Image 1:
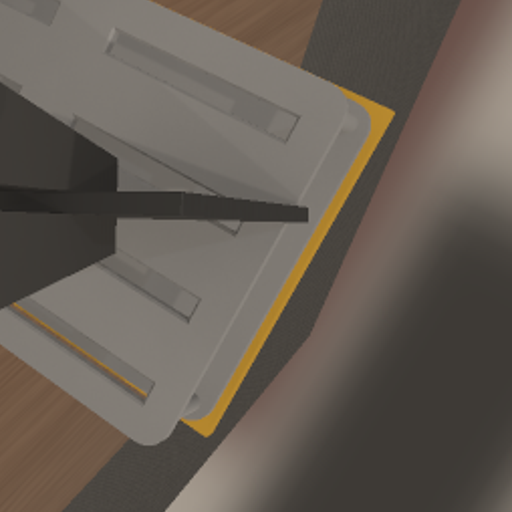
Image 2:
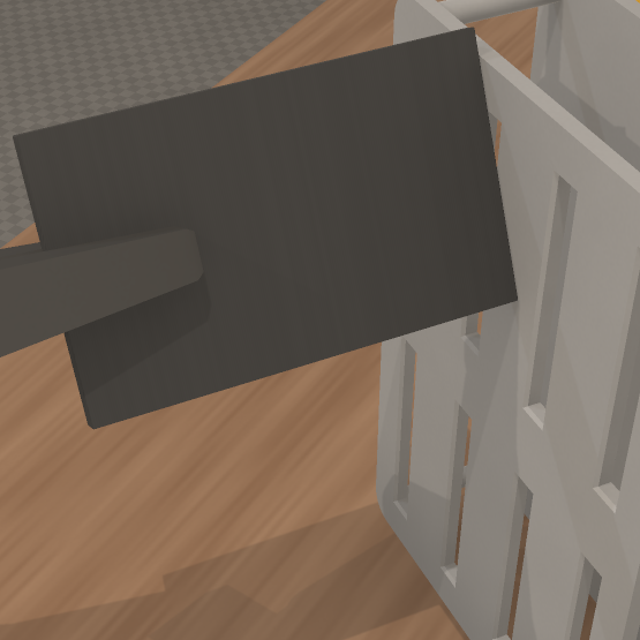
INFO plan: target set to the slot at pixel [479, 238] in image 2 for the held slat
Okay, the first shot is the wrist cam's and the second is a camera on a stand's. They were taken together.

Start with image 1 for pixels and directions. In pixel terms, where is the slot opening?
(149, 172)

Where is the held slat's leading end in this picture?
(202, 213)

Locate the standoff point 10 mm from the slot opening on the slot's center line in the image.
(133, 169)

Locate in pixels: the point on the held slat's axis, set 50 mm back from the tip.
(115, 207)

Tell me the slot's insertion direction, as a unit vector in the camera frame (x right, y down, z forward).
[0.49, 0.00, 0.87]

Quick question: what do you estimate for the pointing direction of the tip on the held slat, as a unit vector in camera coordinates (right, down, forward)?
[0.49, 0.00, 0.87]

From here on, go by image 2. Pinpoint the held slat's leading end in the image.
(492, 167)

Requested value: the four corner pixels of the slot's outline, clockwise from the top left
(482, 109), (499, 124), (476, 352), (462, 336)

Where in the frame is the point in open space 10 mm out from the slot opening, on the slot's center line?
(431, 251)

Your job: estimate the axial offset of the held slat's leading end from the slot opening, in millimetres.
0 mm

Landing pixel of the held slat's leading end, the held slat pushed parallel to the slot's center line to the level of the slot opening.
(493, 166)

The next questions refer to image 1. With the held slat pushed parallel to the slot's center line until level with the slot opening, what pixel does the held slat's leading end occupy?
(203, 213)

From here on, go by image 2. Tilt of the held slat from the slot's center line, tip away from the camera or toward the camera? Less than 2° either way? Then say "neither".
neither

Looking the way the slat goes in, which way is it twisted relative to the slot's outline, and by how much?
Counterclockwise, 27°

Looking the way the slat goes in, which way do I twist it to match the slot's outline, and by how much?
Clockwise, 27°

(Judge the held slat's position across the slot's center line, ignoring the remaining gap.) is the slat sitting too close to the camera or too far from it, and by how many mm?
too close to the camera, 12 mm

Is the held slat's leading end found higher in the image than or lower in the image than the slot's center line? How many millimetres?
Higher, 12 mm

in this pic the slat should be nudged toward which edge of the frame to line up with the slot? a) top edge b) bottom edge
b

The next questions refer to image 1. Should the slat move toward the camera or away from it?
away

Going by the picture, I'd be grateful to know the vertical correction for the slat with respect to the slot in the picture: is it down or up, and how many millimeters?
Up, 8 mm

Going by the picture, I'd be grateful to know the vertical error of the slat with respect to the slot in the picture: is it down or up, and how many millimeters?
Down, 8 mm
